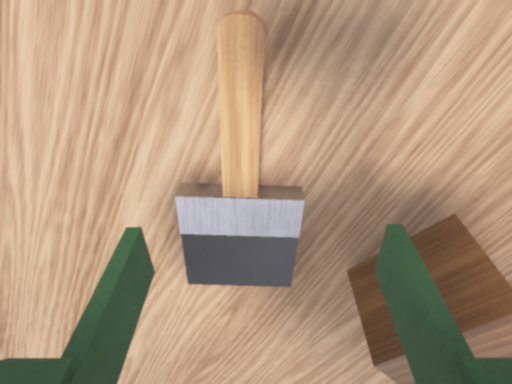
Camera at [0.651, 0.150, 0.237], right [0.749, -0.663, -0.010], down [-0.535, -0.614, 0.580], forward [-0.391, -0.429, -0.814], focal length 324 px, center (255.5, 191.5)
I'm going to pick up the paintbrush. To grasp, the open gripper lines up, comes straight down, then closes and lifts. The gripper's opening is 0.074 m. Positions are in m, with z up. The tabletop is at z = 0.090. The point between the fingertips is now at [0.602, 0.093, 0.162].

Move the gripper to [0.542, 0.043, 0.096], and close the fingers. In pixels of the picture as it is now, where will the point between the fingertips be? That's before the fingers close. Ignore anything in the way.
[242, 259]

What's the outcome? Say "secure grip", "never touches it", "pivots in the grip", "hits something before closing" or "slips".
secure grip

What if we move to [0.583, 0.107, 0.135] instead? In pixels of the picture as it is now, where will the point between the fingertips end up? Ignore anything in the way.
[201, 201]

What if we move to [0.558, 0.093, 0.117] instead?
[194, 222]

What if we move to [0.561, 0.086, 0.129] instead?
[204, 244]

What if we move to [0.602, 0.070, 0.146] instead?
[301, 249]
